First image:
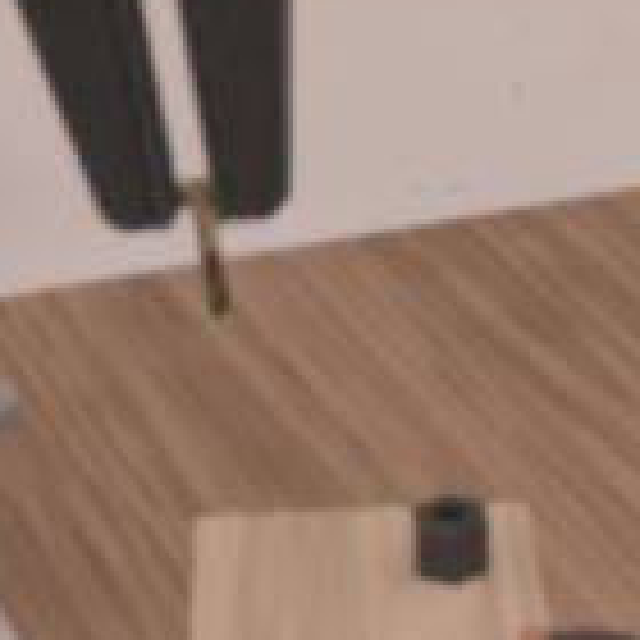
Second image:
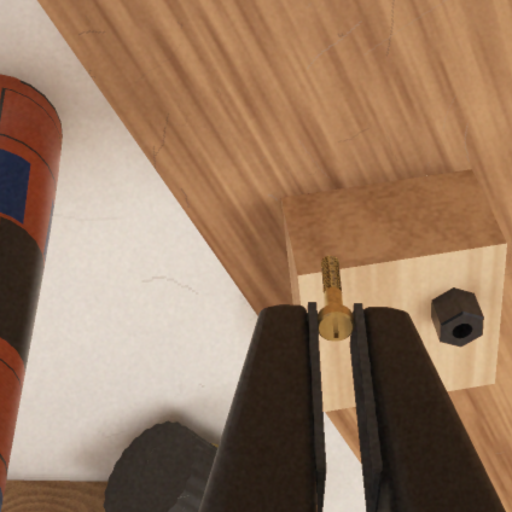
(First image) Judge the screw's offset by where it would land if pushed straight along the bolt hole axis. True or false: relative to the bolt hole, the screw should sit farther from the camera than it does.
False

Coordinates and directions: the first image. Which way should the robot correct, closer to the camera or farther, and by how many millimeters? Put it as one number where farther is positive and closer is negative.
-33.4 mm

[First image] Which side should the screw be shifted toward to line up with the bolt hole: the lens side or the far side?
the lens side

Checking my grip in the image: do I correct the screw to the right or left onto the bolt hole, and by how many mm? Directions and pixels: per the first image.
Right, 26.9 mm

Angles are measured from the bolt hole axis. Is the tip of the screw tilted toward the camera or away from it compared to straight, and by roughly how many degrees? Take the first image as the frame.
Toward the camera, 7°

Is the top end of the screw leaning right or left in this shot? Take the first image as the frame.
Left.
